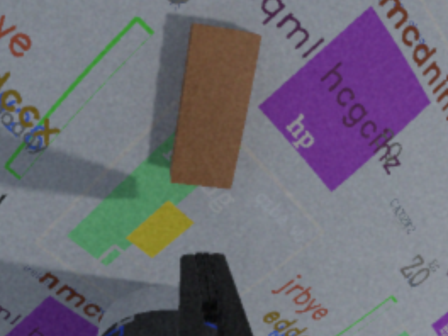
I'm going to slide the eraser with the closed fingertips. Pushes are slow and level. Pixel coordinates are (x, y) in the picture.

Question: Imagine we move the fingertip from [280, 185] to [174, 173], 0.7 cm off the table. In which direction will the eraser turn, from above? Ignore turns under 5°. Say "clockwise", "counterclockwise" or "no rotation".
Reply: clockwise
